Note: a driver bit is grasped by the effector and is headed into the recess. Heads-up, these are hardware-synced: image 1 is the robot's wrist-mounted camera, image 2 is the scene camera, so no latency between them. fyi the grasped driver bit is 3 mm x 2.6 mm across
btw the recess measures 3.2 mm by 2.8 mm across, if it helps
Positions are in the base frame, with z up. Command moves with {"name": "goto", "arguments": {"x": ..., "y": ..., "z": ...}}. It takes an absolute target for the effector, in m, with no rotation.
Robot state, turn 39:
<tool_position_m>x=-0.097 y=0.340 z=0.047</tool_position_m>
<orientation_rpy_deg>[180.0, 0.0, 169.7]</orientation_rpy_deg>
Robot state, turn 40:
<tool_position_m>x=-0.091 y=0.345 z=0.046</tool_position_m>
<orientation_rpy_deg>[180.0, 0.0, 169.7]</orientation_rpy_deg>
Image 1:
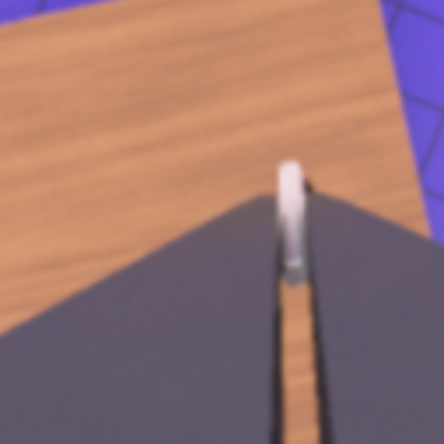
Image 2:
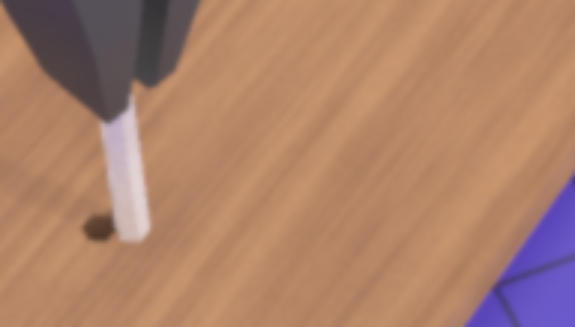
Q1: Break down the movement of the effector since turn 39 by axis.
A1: x=0.006 y=0.005 z=-0.001
